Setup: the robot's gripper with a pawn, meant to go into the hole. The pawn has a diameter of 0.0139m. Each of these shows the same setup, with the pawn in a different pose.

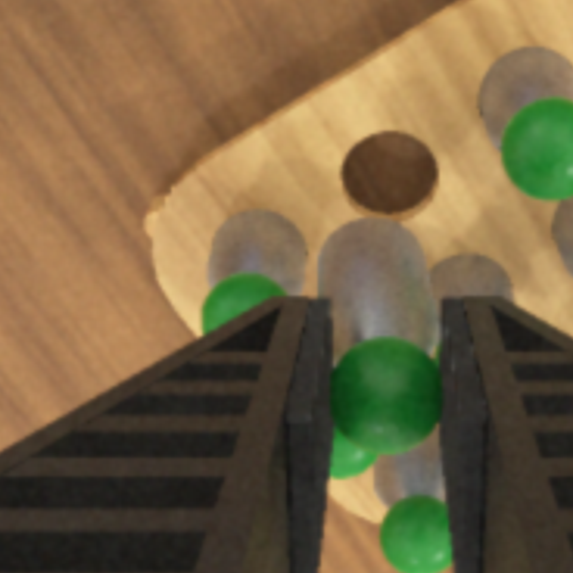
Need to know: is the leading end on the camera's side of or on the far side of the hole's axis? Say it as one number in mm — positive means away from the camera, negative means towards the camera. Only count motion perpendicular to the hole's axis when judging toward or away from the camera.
3.6

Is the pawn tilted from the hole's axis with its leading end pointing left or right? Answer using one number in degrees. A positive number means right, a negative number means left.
-2

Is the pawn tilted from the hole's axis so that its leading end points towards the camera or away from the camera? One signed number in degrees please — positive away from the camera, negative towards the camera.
-2
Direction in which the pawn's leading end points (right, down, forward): [-0.07, -0.54, 0.84]

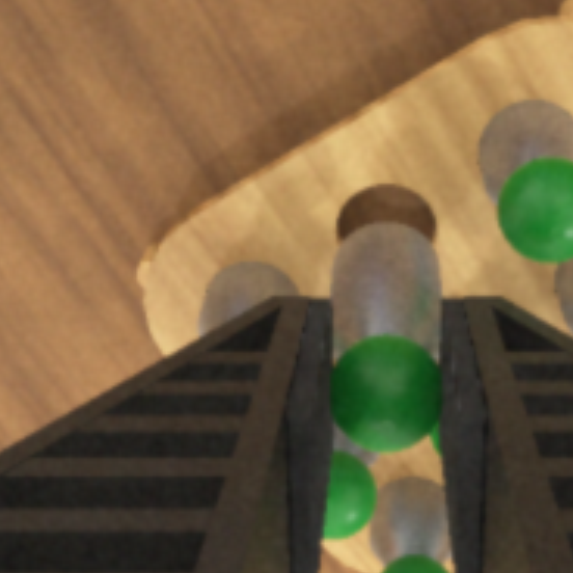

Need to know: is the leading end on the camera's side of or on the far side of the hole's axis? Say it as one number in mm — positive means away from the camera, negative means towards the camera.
0.0

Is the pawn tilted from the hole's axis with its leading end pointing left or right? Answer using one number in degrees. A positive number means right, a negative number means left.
0

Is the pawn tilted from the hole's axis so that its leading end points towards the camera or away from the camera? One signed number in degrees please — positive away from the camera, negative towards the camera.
0
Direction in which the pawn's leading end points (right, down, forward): [0.00, -0.50, 0.86]

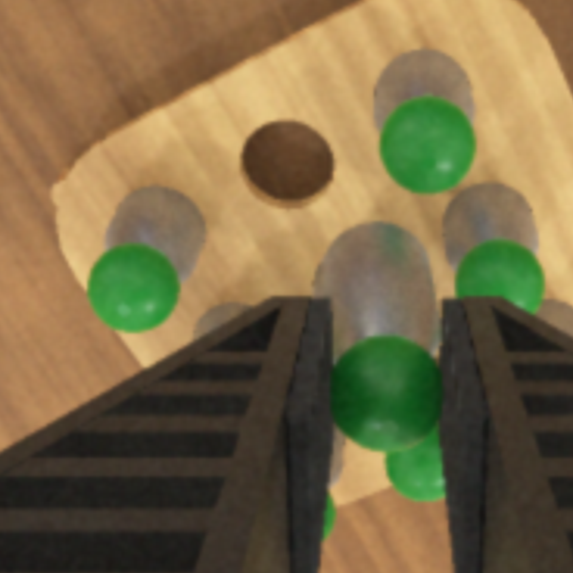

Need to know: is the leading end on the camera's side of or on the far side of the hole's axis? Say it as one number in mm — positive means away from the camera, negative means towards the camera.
2.2

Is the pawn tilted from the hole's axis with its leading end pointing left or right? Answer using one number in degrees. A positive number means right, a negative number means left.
-3
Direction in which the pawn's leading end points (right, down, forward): [-0.05, -0.51, 0.86]

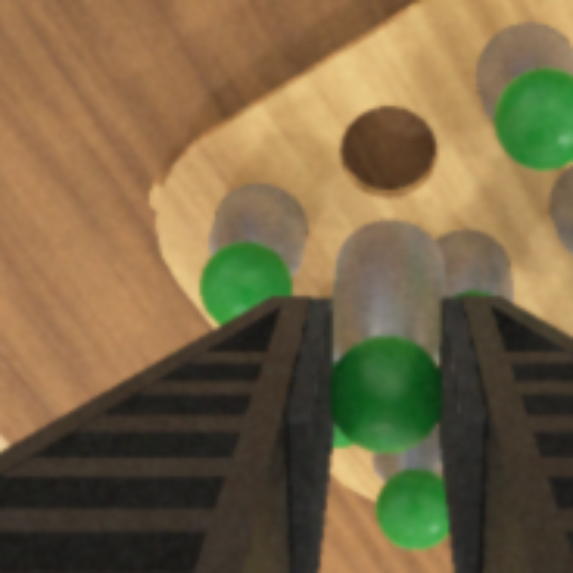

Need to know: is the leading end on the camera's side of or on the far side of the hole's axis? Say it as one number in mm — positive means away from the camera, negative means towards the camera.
6.6

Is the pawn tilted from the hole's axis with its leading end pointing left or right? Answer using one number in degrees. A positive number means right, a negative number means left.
1

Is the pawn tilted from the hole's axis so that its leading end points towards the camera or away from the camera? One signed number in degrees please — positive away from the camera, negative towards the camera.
-1
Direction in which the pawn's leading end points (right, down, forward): [0.02, -0.52, 0.85]
